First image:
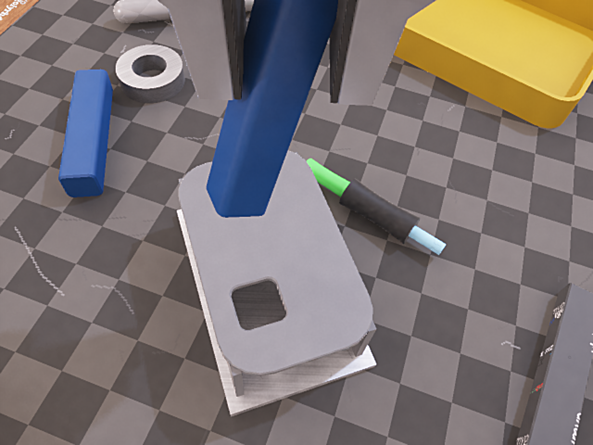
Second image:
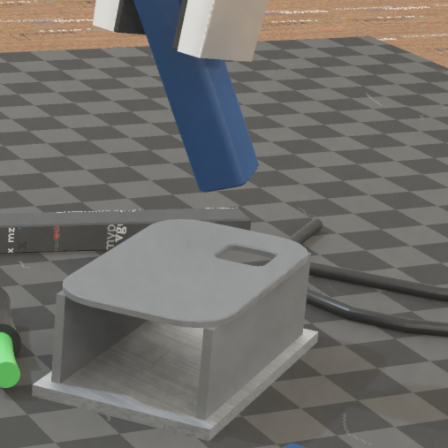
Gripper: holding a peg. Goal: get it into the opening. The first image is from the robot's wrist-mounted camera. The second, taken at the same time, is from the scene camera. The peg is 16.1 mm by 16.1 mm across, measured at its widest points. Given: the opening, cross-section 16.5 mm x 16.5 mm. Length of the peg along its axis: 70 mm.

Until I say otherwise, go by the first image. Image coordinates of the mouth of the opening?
(258, 302)
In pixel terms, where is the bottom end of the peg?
(234, 201)
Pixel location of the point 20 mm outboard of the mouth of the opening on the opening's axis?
(258, 277)
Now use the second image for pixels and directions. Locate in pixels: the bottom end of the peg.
(230, 179)
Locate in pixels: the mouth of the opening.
(246, 254)
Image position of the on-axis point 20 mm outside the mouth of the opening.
(251, 194)
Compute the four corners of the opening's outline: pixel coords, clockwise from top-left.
(212, 256), (231, 242), (279, 252), (260, 266)
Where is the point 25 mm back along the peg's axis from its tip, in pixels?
(204, 104)
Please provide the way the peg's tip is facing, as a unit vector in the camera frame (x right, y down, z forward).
[0.33, 0.89, 0.32]
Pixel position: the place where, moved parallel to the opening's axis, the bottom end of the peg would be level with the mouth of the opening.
(221, 274)
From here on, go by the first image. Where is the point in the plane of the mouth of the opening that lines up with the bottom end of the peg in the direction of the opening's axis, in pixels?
(238, 249)
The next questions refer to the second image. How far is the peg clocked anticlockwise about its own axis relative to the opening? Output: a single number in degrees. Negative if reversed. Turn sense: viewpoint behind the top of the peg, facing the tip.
2
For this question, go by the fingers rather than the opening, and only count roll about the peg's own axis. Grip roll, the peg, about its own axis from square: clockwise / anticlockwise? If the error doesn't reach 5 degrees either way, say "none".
Anticlockwise
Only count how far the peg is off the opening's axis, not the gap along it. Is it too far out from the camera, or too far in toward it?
Too far in toward the camera, 21 mm.
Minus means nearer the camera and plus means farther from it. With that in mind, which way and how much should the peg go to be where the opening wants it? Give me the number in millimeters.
+21 mm
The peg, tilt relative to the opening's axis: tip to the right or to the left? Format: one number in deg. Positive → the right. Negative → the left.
22
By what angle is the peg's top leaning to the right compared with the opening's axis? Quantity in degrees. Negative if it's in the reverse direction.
-22
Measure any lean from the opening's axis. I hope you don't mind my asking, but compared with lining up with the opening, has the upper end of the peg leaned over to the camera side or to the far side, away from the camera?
Camera side
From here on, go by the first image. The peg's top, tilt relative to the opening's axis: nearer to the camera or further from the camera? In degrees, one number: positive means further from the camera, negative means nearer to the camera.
16
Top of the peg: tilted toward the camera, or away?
Away
